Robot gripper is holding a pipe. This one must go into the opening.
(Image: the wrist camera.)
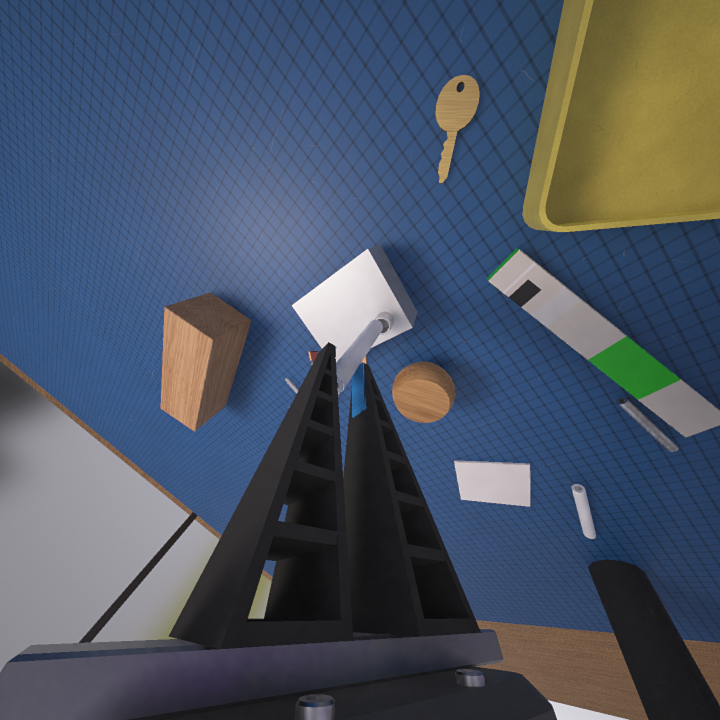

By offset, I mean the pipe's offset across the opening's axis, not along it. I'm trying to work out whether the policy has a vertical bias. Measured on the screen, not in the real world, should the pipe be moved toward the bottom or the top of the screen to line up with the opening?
Bottom
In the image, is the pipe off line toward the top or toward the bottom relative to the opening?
Toward the top
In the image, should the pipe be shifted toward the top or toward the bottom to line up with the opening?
Toward the bottom
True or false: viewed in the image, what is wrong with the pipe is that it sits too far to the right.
False
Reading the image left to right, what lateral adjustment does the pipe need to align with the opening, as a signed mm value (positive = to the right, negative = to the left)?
+1.3 mm
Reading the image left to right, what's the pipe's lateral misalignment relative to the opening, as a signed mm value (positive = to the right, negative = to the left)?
-1.3 mm
